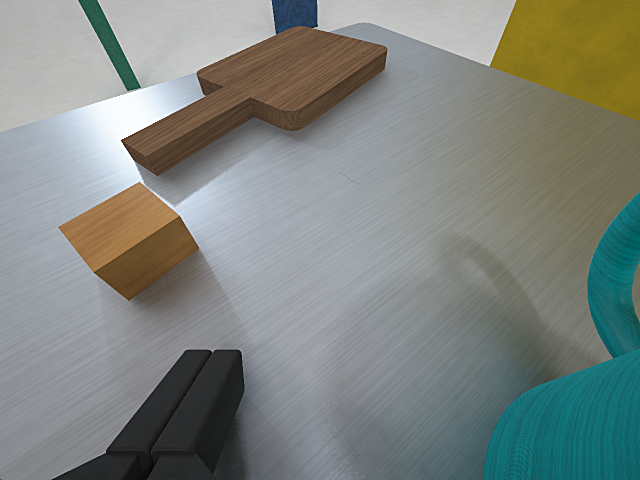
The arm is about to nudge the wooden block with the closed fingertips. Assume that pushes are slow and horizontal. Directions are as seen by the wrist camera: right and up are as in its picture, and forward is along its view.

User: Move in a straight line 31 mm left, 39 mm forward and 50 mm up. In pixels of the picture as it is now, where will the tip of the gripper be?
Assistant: [180, 226]

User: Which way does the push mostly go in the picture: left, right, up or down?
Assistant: up

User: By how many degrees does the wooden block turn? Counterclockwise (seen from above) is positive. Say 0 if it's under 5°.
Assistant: 39
